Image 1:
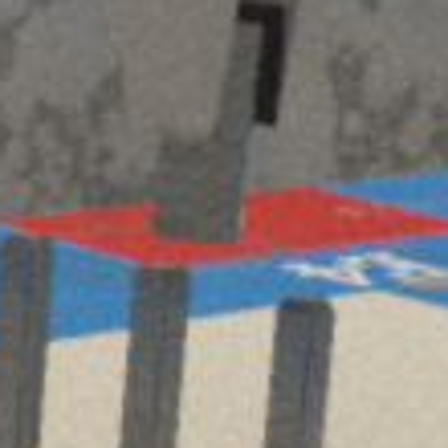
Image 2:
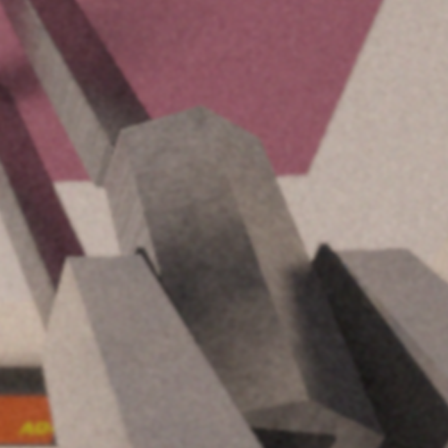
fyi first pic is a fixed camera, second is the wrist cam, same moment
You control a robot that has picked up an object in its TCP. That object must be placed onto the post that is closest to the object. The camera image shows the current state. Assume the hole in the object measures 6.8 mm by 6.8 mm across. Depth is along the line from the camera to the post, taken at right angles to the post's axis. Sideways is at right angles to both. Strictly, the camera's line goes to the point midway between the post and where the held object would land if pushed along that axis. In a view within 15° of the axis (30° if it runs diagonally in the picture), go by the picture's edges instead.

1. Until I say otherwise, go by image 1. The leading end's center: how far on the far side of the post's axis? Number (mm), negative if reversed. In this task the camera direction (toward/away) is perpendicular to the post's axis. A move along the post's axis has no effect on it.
-4.1
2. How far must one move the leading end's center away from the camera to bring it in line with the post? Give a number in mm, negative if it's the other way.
+4.1
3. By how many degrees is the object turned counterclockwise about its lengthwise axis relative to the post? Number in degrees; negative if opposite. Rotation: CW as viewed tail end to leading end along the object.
+1
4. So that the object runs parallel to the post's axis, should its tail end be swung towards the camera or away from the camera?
Towards
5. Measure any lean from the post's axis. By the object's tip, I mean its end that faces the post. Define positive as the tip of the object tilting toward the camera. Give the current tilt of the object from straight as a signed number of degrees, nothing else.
10
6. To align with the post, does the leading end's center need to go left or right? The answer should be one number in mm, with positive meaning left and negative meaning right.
+4.1
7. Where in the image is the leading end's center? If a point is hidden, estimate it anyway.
[194, 241]
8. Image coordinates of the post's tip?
[163, 266]
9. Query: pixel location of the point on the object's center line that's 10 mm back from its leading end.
[202, 172]
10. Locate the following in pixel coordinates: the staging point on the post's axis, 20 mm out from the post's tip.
[175, 131]
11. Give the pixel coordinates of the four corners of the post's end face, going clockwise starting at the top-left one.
[138, 264], [159, 260], [188, 267], [167, 271]
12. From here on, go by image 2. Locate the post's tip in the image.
[135, 173]
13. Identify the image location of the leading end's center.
[178, 159]
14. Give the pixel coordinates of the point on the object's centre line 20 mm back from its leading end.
[232, 326]
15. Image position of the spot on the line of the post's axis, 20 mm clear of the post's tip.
[218, 318]
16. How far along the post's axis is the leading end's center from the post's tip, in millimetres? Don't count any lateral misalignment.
4.9 mm
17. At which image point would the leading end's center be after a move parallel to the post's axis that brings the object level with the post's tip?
[159, 129]
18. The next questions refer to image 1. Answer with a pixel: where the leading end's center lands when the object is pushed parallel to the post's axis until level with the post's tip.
[191, 274]
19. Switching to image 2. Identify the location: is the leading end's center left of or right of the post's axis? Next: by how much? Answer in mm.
4.2 mm right
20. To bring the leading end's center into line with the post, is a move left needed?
Yes
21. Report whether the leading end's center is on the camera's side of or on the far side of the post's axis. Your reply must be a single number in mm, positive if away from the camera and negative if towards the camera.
-4.0
